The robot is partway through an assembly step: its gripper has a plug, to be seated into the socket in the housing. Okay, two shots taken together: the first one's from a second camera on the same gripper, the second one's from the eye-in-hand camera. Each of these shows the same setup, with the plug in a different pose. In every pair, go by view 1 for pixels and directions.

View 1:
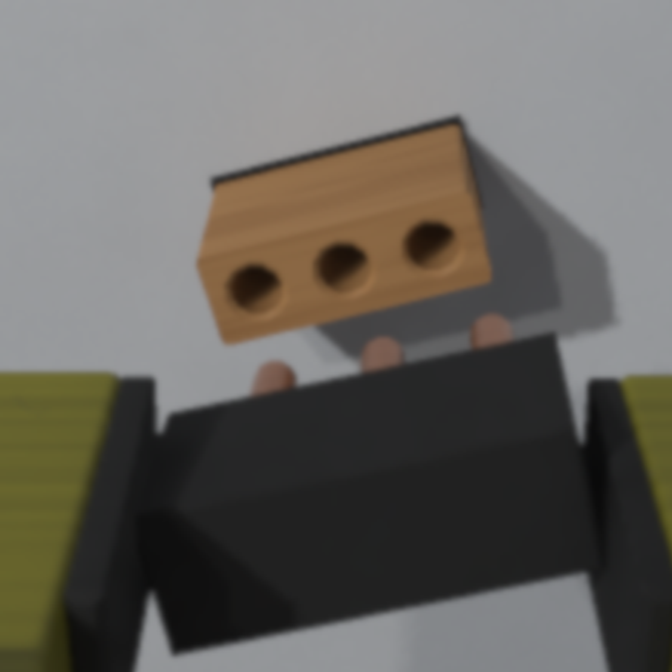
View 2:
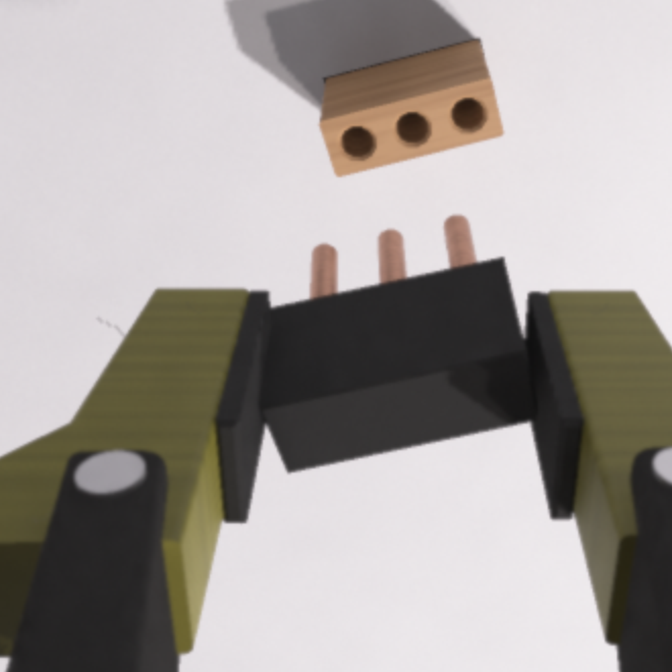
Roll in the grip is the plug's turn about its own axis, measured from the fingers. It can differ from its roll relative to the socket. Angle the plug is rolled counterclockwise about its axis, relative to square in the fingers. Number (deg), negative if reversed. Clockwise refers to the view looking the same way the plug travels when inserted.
14
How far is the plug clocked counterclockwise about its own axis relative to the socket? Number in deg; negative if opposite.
-2
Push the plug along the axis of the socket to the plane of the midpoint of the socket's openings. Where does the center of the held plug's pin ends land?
(382, 227)

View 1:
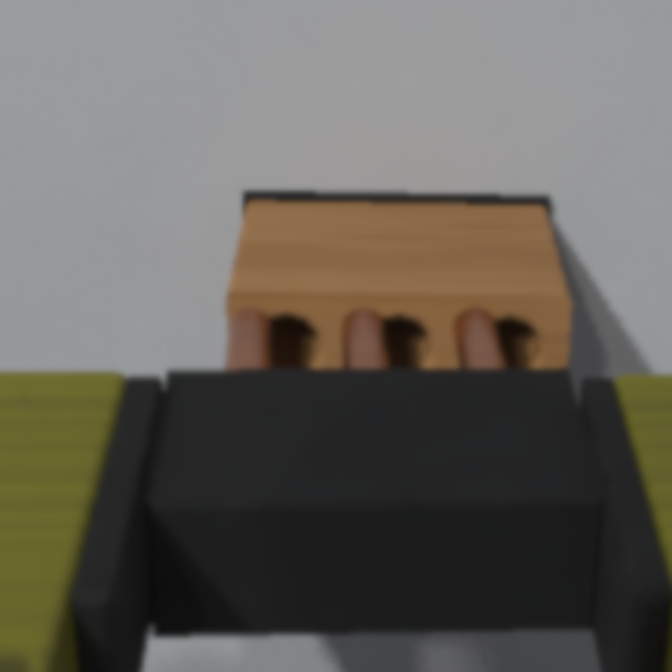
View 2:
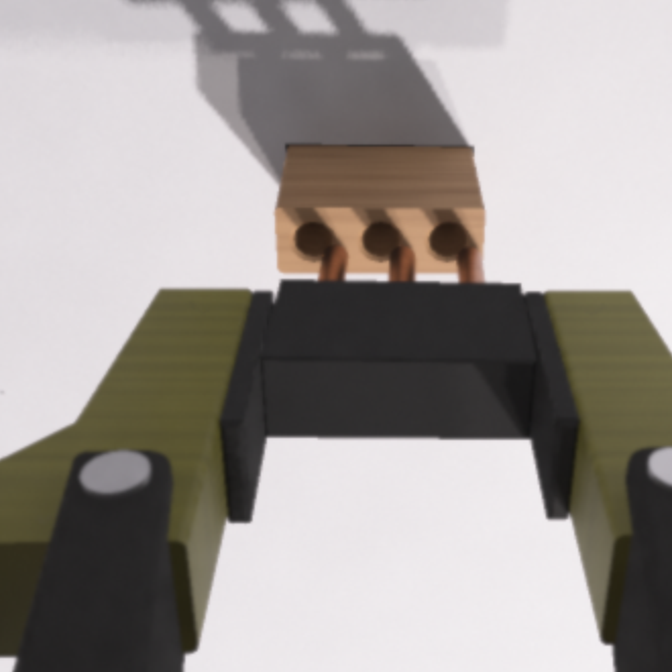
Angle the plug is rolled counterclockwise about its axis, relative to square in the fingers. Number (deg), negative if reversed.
0
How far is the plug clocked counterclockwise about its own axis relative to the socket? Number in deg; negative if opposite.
0
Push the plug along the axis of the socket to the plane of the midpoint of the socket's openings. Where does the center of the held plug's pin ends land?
(363, 324)
